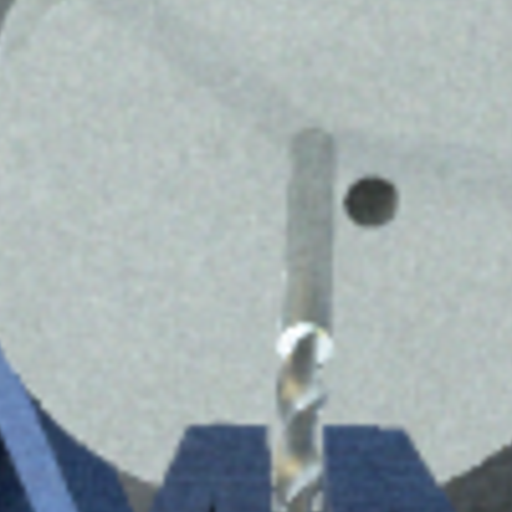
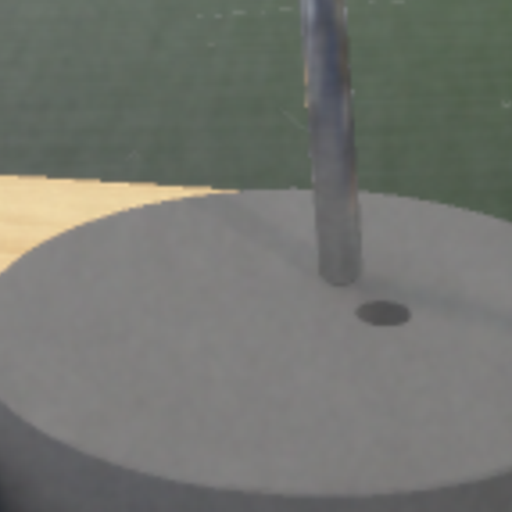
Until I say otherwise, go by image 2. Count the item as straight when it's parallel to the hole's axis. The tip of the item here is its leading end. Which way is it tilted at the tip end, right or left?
right
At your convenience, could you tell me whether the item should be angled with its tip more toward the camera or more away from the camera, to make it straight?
Toward
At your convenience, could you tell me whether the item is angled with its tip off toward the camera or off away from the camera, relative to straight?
Away
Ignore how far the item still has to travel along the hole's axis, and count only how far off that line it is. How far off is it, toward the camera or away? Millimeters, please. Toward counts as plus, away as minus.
-5.5 mm
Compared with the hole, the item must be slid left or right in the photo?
Right
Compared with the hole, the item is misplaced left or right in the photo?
Left
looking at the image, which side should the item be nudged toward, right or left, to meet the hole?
right
